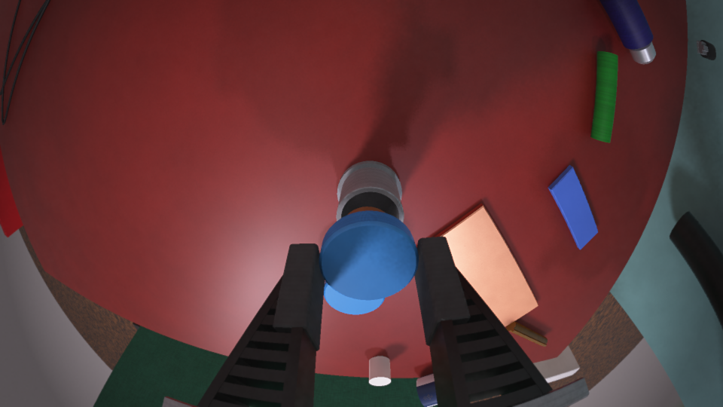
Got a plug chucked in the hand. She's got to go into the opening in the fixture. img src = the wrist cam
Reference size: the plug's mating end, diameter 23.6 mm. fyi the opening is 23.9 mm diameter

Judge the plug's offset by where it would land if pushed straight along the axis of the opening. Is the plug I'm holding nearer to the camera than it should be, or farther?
It's farther than it should be.
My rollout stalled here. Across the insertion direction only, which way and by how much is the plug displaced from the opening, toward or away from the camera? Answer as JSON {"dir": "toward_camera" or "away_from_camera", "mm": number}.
{"dir": "away_from_camera", "mm": 3.1}
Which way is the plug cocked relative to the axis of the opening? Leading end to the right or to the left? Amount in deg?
Left, 2 degrees
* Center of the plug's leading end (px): (367, 230)
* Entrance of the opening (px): (370, 218)
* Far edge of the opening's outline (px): (370, 242)
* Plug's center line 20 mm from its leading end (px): (368, 259)
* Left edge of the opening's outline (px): (341, 218)
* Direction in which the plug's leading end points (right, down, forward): [-0.01, -0.41, 0.91]
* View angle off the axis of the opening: 30 degrees
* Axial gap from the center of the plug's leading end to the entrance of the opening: 3.8 mm
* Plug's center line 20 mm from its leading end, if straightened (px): (367, 261)
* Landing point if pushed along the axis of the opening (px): (367, 225)
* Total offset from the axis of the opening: 3.4 mm
